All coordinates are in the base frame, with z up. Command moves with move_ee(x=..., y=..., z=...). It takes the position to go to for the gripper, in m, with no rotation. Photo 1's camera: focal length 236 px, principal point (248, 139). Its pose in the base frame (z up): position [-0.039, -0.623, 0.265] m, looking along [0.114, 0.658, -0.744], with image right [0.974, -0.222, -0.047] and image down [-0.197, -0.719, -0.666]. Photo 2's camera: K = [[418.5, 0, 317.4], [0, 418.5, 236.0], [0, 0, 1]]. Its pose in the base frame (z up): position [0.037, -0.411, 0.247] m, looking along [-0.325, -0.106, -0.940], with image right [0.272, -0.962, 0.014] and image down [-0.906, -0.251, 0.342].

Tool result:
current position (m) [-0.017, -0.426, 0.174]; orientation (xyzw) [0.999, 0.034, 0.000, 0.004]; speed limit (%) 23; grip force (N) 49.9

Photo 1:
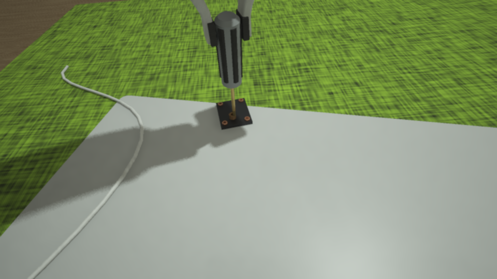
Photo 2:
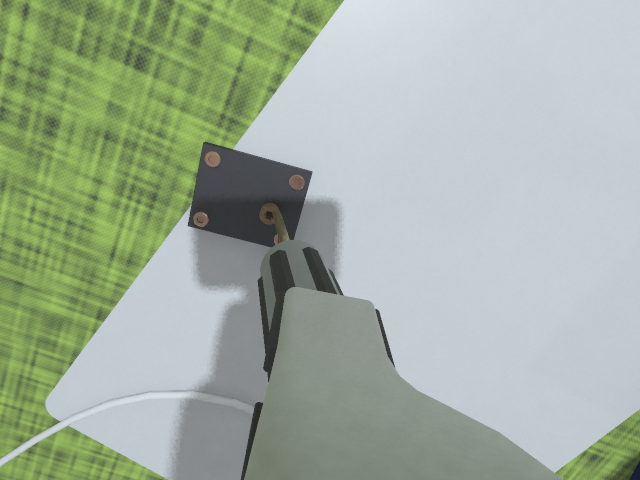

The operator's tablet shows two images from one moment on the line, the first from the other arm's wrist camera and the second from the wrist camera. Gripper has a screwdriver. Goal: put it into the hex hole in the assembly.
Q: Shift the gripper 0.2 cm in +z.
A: move_ee(x=-0.017, y=-0.426, z=0.176)

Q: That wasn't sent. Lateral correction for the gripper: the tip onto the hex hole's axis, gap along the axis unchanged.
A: move_ee(x=-0.019, y=-0.423, z=0.174)

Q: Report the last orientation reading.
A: [0.999, 0.034, 0.000, 0.004]
